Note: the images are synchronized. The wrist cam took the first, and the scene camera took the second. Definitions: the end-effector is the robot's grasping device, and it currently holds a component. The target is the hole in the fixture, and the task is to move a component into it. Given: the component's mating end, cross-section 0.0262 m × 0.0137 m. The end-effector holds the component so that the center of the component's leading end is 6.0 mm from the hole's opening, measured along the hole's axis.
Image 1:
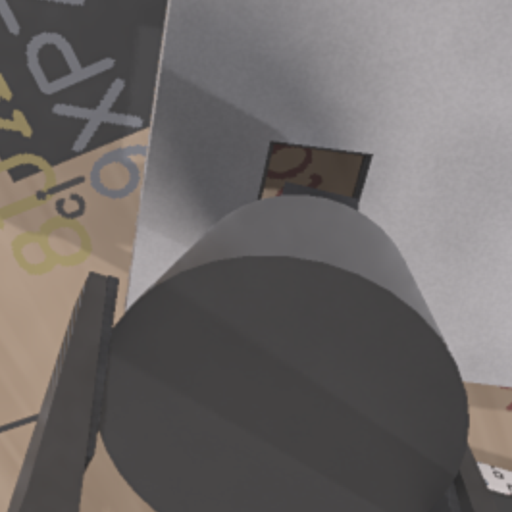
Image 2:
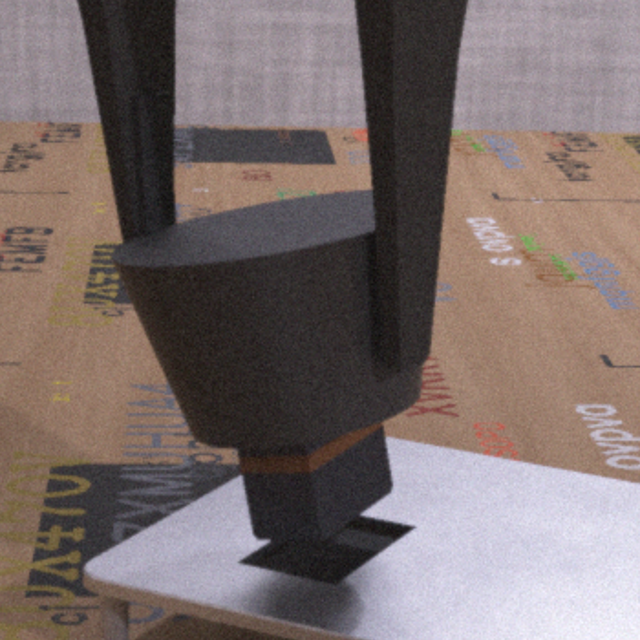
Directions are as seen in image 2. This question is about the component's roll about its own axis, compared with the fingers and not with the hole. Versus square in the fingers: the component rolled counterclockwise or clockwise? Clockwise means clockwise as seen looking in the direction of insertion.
Counterclockwise
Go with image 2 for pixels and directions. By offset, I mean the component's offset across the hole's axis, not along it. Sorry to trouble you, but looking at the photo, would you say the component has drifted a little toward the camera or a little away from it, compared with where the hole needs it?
toward
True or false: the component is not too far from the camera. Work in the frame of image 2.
True
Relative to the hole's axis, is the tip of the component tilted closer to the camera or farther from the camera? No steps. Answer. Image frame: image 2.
Closer
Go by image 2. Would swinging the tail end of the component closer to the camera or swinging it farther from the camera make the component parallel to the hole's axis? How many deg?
Closer, 3 degrees
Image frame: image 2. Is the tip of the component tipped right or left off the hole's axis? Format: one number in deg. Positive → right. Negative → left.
11
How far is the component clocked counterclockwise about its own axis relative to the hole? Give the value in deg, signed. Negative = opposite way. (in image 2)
-1
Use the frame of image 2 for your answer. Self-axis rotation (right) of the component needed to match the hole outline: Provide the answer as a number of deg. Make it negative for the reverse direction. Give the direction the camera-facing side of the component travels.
1
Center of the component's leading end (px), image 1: (305, 246)
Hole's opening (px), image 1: (302, 222)
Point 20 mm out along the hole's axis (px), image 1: (314, 276)
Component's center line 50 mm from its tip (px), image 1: (273, 414)
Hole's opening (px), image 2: (329, 544)
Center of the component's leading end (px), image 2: (325, 516)
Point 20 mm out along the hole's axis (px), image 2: (332, 436)
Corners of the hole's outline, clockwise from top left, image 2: (244, 562), (325, 510), (410, 527), (333, 581)
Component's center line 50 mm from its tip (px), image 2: (276, 237)
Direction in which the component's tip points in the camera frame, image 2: [0.15, 0.96, 0.23]
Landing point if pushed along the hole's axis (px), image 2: (325, 548)
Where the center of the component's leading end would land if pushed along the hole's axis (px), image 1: (301, 231)
